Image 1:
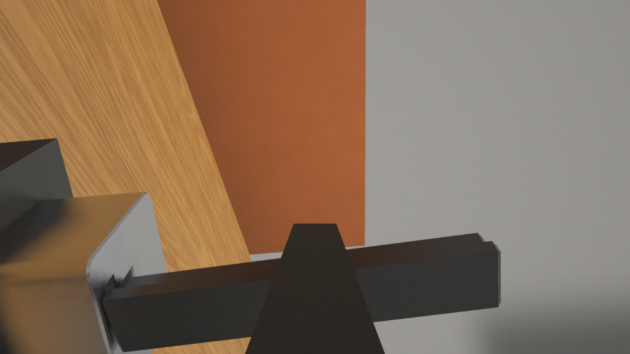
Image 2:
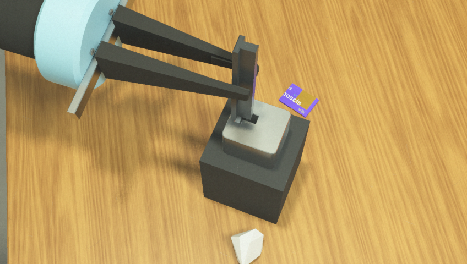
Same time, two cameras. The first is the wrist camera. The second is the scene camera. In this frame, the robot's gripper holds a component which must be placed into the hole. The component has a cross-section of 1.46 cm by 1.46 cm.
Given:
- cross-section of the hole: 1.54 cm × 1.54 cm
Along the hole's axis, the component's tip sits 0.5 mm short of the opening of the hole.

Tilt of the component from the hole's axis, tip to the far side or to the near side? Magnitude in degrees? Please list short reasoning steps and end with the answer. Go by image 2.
If it were straight, the component would be seen about 28° from end-on
It's seen about 31° from end-on
Its tail end leans 31 - 28 = 3° to the far side, so its tip points to the near side
=> near side, 3°
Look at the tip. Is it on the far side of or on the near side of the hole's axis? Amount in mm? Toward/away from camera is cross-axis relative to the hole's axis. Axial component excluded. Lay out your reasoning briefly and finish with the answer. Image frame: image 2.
Image 2: tip at (242, 114), hole at (247, 116)
Image 1: tip at (120, 306), hole at (124, 297)
Let g be the gap along the axis, d the offset away from image 2's camera, and s the offset to the right in image 2
s ≈ -3.9 mm
In image 2 it looks 1.5 mm out along the axis: 0.47 g + 0.89 d + 0.01 s = 1.5
In image 1 it looks -0.9 mm out along the axis: 0.92 g - 0.3 d + 0.24 s = -0.9
Solving: g = 0.5 mm, d = 1.5 mm
=> far side, 1.5 mm
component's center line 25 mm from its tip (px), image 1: (225, 293)
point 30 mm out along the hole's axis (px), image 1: (247, 287)
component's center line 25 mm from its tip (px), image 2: (243, 96)
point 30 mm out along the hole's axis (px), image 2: (248, 97)
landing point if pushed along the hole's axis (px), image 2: (242, 114)
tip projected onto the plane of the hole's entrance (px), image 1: (118, 307)
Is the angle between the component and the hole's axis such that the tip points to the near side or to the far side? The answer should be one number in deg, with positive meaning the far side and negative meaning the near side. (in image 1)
2
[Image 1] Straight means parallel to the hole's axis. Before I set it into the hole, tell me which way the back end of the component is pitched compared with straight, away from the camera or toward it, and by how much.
Toward the camera by 2°
